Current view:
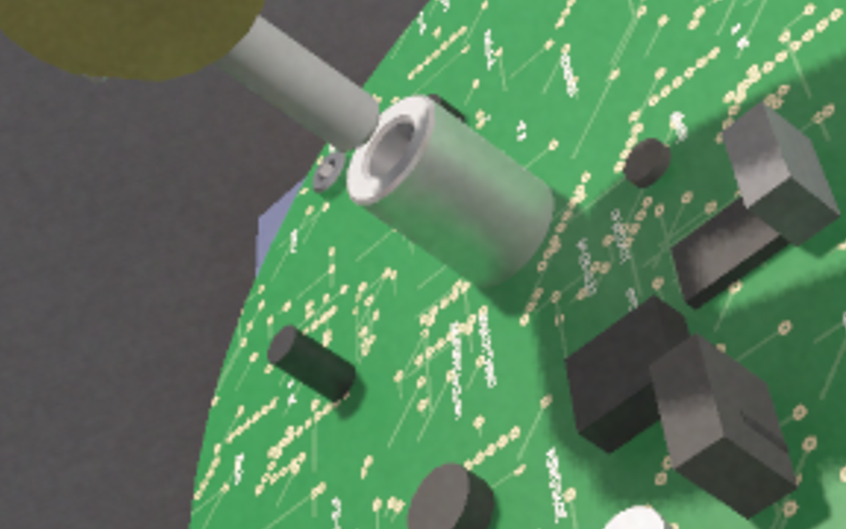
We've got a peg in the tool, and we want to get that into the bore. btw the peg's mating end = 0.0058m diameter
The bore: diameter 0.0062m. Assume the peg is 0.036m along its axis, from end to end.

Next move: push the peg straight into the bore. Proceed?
Yes. It's lined up and straight, so slide it straight in.
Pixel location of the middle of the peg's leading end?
(364, 130)
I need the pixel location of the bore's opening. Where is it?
(387, 147)
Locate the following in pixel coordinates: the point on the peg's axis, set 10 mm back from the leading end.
(282, 71)
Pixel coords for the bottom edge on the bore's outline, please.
(368, 174)
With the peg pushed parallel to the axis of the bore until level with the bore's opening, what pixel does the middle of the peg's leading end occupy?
(387, 146)
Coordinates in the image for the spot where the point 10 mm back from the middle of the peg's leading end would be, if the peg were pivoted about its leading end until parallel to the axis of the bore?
(282, 71)
